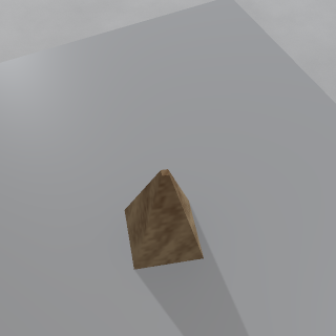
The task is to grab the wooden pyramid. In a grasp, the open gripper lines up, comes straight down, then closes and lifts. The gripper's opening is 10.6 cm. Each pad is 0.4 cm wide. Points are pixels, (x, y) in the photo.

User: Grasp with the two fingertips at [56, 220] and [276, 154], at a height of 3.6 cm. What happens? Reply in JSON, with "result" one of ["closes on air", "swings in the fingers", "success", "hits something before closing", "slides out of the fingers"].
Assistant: {"result": "success"}
